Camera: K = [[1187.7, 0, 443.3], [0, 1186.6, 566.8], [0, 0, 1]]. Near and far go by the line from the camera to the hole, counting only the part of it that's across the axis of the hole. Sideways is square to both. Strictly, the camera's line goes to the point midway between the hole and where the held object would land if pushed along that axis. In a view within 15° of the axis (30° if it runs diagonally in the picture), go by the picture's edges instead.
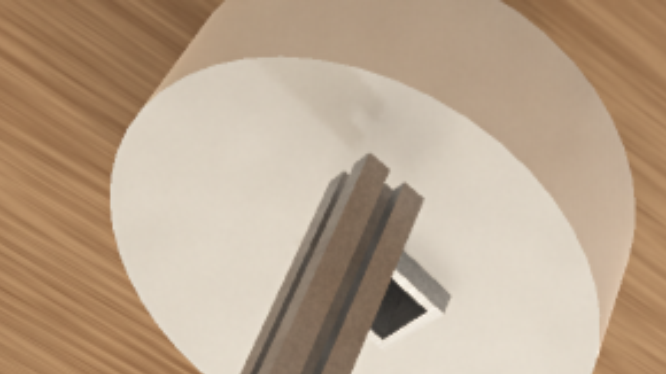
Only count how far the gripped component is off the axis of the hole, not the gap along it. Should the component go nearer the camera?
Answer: No
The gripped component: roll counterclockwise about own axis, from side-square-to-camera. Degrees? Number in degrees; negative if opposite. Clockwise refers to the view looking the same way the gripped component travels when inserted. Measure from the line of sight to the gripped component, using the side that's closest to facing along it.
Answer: -21
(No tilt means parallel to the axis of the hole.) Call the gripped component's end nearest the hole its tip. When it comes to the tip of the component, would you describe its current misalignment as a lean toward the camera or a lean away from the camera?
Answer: Toward
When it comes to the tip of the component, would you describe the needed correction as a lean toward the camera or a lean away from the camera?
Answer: Away
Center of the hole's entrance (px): [378, 302]
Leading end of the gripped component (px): [377, 189]
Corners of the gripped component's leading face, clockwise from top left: [330, 181], [369, 152], [424, 198], [383, 224]
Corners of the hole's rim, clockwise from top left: [329, 293], [374, 261], [428, 311], [382, 340]
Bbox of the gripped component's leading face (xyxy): [330, 152, 424, 224]
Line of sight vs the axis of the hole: 47 deg
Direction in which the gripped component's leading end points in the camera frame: [0.31, -0.87, 0.39]
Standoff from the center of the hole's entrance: 3 mm
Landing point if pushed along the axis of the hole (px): [383, 176]
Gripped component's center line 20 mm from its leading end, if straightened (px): [328, 284]
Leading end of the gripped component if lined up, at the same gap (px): [372, 314]
